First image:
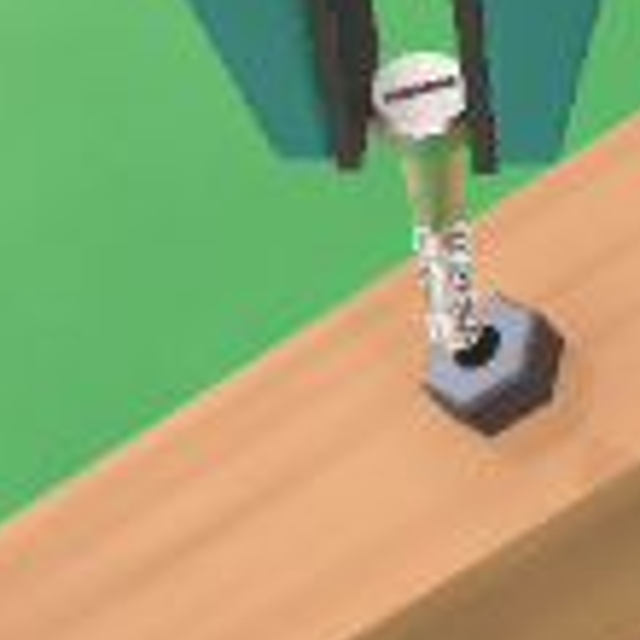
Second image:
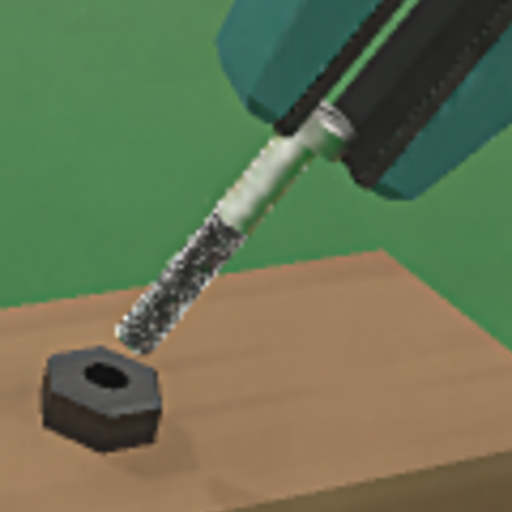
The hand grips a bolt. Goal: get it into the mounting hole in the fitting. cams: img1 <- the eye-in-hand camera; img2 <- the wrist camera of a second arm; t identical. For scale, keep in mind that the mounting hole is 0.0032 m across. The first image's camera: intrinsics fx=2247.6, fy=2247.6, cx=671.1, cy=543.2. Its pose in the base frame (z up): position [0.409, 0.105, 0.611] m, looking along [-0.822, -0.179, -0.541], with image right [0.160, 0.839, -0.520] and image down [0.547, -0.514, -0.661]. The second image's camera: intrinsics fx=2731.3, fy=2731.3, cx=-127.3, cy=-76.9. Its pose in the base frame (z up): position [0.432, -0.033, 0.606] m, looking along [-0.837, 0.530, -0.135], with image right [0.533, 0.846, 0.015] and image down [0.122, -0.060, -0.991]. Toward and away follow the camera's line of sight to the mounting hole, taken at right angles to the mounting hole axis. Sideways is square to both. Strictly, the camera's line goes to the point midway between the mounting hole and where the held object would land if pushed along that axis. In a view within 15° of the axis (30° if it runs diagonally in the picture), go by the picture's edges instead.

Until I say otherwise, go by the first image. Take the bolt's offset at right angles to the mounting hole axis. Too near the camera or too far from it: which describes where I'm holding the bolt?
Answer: Too near the camera.
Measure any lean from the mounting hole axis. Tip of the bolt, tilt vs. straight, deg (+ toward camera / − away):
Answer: -17°
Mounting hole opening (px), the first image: (477, 347)
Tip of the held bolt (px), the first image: (455, 330)
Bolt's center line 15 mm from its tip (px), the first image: (431, 163)
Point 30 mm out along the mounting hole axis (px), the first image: (170, 32)
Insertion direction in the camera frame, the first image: [0.45, 0.47, 0.76]
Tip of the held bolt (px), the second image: (131, 343)
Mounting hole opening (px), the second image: (106, 376)
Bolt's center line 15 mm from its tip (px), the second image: (270, 176)
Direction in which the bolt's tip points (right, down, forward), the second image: [-0.59, 0.77, 0.24]
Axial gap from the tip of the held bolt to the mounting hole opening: 3.5 mm
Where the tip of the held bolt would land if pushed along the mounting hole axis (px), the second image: (121, 387)
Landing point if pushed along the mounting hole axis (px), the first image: (486, 362)
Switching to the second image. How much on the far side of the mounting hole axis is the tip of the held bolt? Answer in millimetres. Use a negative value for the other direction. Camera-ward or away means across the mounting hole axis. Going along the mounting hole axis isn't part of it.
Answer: -1.0
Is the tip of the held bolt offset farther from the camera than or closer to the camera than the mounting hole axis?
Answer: Closer
